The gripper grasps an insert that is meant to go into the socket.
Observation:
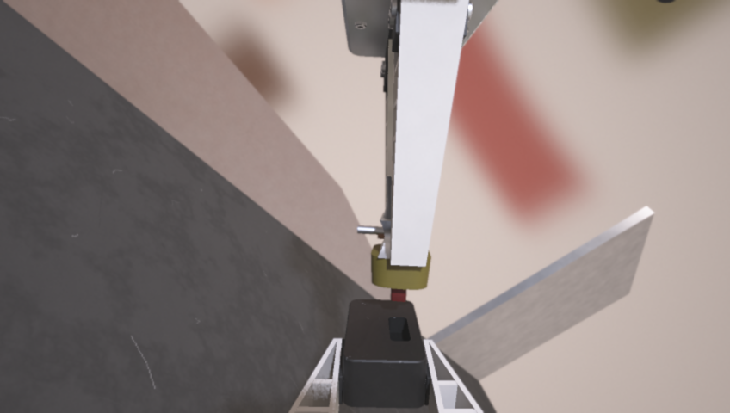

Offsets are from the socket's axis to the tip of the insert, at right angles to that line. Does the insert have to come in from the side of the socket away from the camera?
Yes

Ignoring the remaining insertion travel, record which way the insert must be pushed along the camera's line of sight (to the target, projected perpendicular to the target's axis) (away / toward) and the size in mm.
Toward, 12.6 mm

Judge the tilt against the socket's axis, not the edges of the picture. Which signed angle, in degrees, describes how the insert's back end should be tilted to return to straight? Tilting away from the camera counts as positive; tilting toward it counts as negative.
-5°

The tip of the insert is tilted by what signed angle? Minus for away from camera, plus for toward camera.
+5°

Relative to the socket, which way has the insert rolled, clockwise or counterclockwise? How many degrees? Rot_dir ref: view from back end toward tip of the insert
clockwise, 4 degrees
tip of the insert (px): (398, 294)
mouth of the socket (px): (398, 328)
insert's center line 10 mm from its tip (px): (399, 269)
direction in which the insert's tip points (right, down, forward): [-0.05, 1.00, 0.08]
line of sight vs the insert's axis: 72 degrees
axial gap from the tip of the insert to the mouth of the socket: 7.6 mm
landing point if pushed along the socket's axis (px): (397, 313)
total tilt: 5 degrees
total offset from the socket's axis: 12.7 mm
